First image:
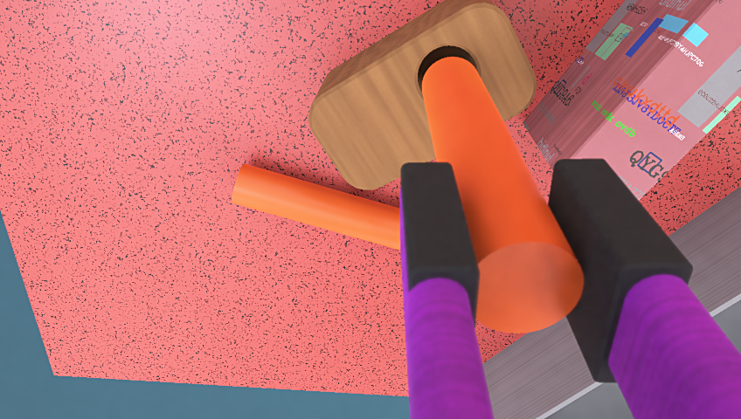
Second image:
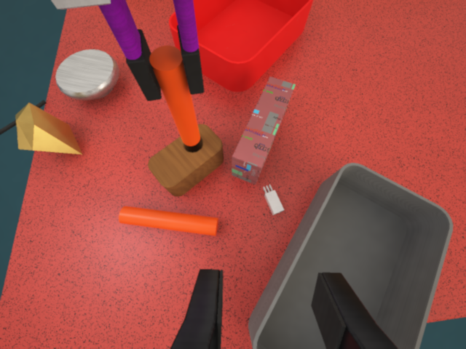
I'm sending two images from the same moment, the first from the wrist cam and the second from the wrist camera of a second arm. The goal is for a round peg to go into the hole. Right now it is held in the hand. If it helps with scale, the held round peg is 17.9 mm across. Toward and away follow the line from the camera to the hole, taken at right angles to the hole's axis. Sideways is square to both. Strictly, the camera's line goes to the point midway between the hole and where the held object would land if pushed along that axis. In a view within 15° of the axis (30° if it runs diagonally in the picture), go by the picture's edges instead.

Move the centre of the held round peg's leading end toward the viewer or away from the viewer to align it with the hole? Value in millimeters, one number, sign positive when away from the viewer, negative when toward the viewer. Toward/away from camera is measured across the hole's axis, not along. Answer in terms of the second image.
0

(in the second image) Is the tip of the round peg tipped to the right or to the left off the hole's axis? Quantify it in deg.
Left, 1°

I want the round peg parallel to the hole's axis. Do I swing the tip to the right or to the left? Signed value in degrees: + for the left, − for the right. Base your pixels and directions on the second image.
-1

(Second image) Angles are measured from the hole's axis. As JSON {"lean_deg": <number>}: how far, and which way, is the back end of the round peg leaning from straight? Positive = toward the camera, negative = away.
{"lean_deg": 4}

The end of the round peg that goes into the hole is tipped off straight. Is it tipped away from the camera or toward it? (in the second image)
away
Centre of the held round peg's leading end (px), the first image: (450, 85)
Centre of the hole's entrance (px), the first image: (447, 76)
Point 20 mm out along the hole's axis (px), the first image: (453, 93)
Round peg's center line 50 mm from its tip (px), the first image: (475, 154)
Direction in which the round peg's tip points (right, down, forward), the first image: [0.01, -0.51, 0.86]
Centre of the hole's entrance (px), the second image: (193, 143)
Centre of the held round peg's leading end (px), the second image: (191, 137)
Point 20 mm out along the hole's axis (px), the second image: (189, 133)
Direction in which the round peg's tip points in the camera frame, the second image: [-0.02, 0.33, 0.94]
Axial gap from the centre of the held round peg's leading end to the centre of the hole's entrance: 12 mm
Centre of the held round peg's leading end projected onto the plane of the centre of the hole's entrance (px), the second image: (193, 143)
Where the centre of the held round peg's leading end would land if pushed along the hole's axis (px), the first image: (447, 76)
